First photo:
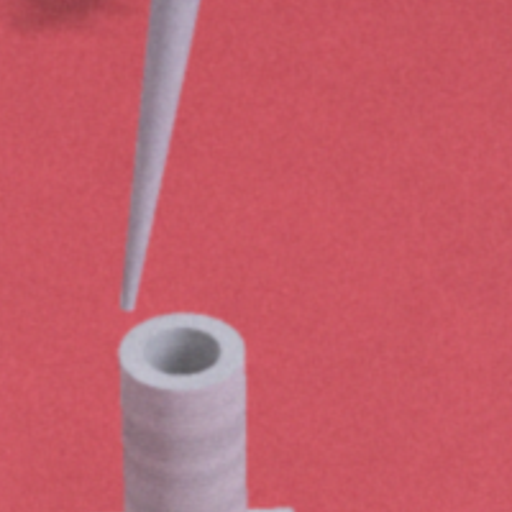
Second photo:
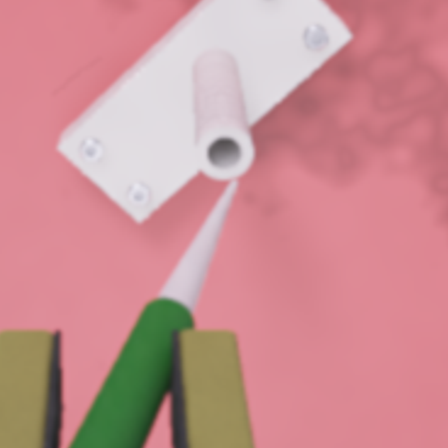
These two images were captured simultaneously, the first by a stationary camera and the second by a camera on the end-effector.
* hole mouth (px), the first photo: (181, 351)
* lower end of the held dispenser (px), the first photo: (126, 307)
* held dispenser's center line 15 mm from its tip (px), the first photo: (154, 133)
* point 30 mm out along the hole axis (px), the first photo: (174, 26)
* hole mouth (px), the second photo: (224, 153)
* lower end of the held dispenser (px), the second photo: (234, 182)
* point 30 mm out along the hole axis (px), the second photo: (232, 231)
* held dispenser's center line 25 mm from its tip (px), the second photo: (203, 247)
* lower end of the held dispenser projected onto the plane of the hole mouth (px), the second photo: (233, 175)
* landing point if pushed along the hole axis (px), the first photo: (127, 340)
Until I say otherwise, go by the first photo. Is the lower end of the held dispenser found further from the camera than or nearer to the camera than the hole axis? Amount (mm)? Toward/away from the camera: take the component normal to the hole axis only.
1.6 mm further
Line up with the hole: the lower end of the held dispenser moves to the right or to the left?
right
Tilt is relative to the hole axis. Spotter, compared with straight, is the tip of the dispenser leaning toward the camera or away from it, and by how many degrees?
Toward the camera, 10°
